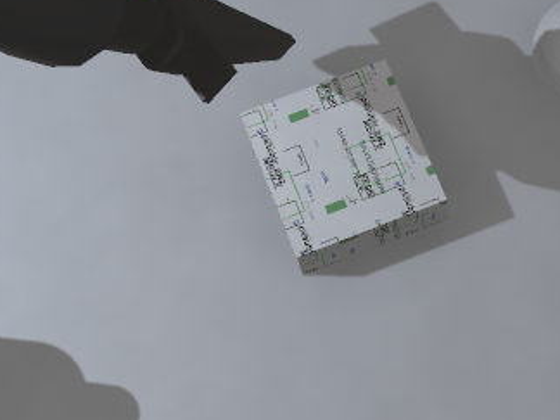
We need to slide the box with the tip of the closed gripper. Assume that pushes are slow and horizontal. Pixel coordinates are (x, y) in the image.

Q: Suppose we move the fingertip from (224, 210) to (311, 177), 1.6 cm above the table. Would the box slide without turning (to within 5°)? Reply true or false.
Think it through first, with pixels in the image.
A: In the image, it goes mostly right.
The center of mass is at (344, 166).
The push's line passes through the center of mass.
Pushing right, through the center of mass, slides it with almost no turn.
Answer: true
